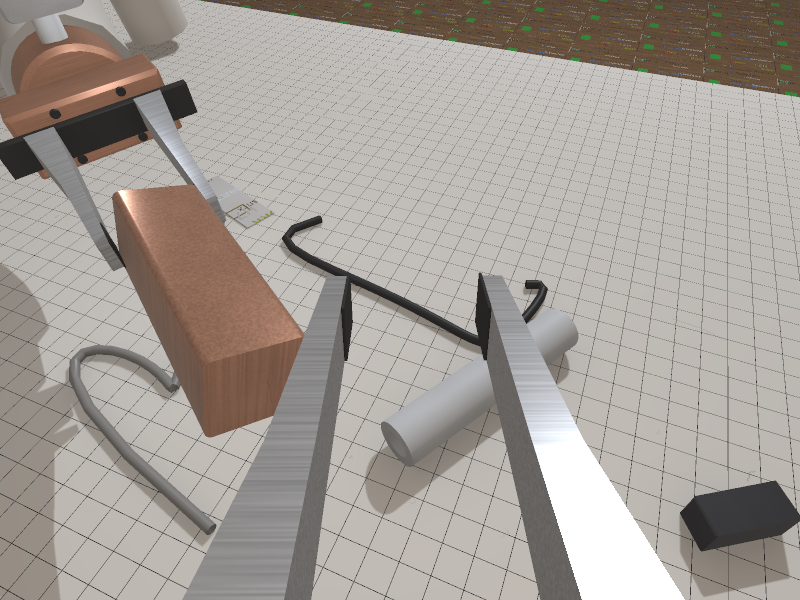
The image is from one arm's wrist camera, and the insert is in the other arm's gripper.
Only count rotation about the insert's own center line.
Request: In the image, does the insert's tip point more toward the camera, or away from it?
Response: toward

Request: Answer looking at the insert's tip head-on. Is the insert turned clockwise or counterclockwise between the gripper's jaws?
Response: clockwise
